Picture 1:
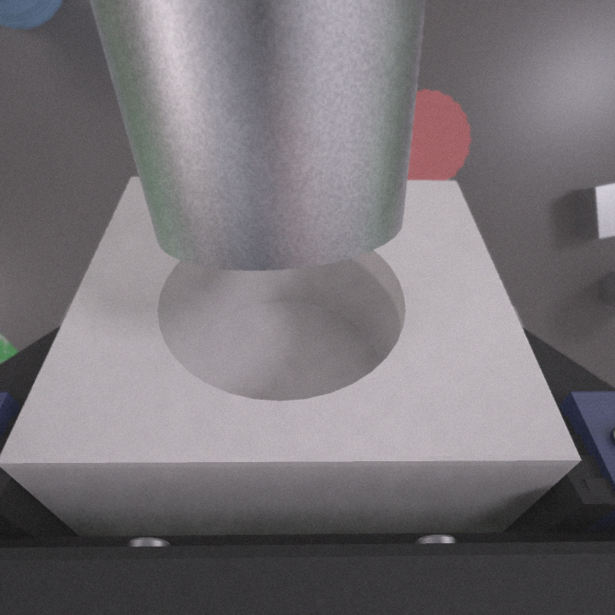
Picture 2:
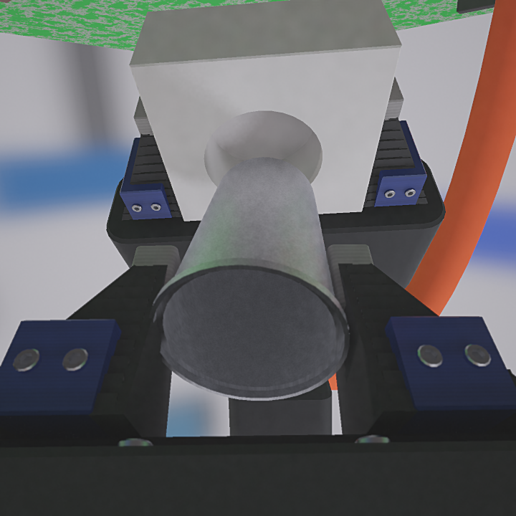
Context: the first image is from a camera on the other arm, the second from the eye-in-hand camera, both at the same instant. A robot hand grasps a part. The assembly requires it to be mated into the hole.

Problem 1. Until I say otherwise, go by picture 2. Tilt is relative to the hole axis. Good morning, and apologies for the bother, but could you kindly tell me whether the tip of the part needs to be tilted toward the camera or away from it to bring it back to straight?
Toward
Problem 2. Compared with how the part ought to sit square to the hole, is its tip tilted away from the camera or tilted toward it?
Away from the camera
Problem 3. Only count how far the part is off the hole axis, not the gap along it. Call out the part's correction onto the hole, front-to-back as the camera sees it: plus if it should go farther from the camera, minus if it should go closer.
-3 mm
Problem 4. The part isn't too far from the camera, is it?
Yes, it is.
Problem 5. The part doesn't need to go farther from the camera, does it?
No, it doesn't.
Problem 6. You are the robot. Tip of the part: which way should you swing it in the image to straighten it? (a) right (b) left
b
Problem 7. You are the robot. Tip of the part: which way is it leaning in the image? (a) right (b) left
a
